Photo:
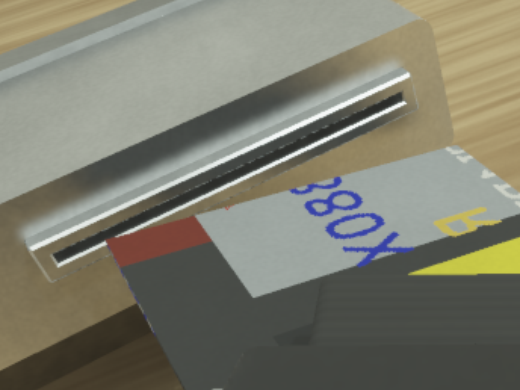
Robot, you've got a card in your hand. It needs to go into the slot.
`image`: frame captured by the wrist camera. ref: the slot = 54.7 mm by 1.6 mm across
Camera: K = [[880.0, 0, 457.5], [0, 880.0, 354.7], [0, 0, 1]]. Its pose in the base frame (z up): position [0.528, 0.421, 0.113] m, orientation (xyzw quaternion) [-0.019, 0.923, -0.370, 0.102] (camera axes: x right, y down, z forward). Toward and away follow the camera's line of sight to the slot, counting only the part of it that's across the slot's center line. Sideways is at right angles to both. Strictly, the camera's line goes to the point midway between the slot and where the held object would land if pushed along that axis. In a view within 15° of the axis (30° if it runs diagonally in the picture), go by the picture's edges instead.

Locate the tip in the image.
[295, 190]
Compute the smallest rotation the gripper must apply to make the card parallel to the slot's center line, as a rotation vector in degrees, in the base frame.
[0, 0, 0]
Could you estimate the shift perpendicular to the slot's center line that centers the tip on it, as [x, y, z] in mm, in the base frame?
[4.7, 3.6, 3.8]
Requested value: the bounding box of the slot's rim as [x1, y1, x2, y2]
[58, 94, 400, 262]
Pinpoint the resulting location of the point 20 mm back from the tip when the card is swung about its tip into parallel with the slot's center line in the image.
[355, 255]
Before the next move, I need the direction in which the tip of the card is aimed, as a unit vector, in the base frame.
[0.61, -0.79, 0.00]
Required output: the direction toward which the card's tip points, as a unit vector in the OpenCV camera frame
[-0.51, -0.55, 0.66]
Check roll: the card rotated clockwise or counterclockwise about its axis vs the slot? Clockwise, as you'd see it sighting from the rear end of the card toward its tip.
Clockwise
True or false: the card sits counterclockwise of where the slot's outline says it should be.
False.
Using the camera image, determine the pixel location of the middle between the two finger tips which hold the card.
[449, 356]
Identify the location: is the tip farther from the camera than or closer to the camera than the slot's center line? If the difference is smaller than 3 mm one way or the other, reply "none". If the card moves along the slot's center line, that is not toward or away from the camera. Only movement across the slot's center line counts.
Farther
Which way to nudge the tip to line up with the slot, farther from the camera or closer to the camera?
Closer
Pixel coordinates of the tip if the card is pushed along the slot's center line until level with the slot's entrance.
[284, 178]
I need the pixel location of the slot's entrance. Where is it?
[239, 174]
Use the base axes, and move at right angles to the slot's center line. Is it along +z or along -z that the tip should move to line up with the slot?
+z
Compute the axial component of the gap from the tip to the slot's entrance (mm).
4 mm
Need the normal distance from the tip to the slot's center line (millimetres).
7 mm
